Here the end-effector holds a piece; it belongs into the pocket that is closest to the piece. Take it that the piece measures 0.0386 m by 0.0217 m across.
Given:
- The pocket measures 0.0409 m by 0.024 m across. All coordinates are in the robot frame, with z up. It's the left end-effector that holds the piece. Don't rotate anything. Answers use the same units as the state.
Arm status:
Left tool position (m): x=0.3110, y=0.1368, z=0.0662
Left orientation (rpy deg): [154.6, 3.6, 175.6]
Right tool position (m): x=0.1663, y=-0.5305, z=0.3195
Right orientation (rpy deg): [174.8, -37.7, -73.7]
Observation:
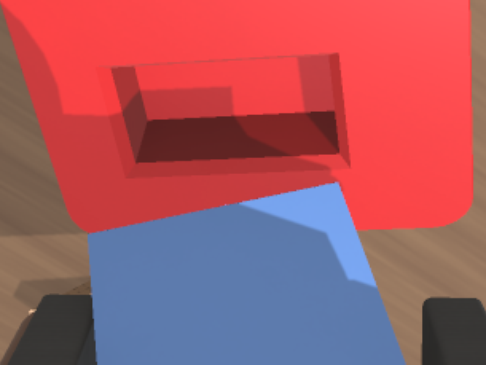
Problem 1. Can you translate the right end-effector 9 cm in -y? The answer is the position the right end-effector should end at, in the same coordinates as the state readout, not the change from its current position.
x=0.1663, y=-0.6205, z=0.3195
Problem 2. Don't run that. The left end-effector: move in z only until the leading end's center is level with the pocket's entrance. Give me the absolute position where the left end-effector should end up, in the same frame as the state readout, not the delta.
x=0.3110, y=0.1368, z=0.0386
